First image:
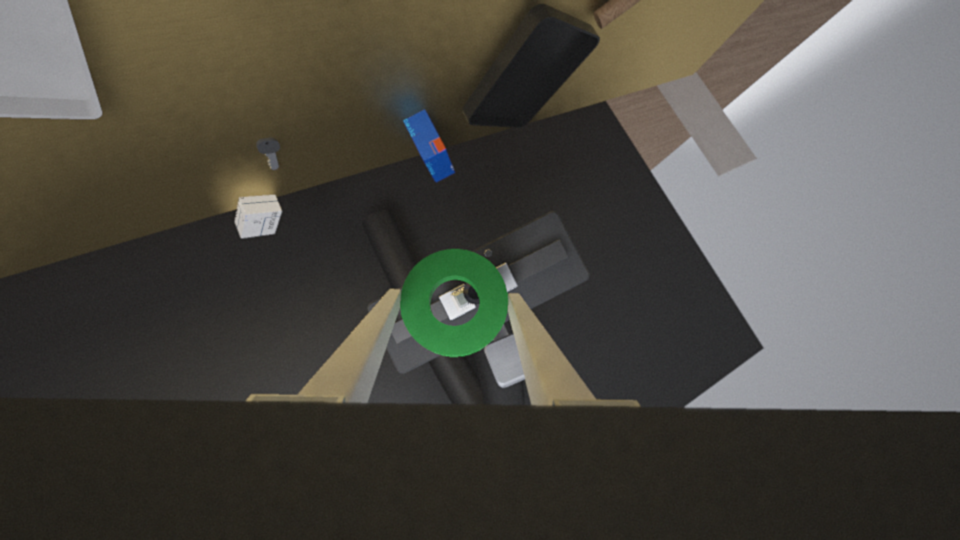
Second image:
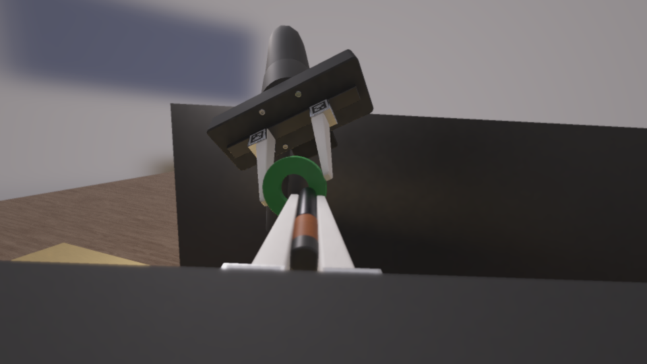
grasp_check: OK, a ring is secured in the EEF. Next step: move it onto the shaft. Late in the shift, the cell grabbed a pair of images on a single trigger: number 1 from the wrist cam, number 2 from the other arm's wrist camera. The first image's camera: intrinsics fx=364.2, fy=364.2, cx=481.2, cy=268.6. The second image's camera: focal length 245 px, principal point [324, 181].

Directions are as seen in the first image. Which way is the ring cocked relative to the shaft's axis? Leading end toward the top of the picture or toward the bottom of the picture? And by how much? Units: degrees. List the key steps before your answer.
Leading end at [455, 303]
10 mm back along its center line: [454, 297]
If it were straight, that would be at [452, 304]
The difference has a component of 6.3 px toward the top of the picture
At about 2.87 px/mm, that's 6.3 / 2.87 = 2.2 mm
Its tail end leans asin(2.2 / 10) = 13° that way, so its leading end points toward the bottom of the picture
=> 13° down

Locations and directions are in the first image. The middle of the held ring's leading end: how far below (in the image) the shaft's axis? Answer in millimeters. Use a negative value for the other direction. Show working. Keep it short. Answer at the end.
Leading end at [455, 303], shaft at [475, 291]
Gap along the axis ≈ 5.0 mm
Pushed straight on, it lands at [456, 302]
Its miss has a component of 10.9 px toward the bottom of the picture
Scale that way ≈ 2.57 px/mm
Offset = 10.9 / 2.57 = 4.2 mm
=> 4.2

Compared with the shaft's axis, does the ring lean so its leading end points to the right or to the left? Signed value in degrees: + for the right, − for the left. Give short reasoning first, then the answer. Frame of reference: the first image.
Leading end at [455, 303]
10 mm back along its center line: [454, 297]
If it were straight, that would be at [452, 304]
The difference has a component of 1.1 px to the right
At about 2.86 px/mm, that's 1.1 / 2.86 = 0.4 mm
Its tail end leans asin(0.4 / 10) = 2° that way, so its leading end points to the left
=> -2
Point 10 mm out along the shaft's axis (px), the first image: [474, 292]
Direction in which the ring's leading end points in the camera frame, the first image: [-0.03, 0.28, 0.96]
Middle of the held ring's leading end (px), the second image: [293, 189]
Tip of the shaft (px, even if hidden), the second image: [308, 193]
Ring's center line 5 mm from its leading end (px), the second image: [295, 187]
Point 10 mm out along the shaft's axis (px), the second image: [308, 187]
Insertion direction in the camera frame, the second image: [0.04, 0.33, -0.94]
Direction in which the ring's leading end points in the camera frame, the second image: [-0.08, 0.15, -0.99]
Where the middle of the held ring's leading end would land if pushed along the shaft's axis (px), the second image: [293, 192]
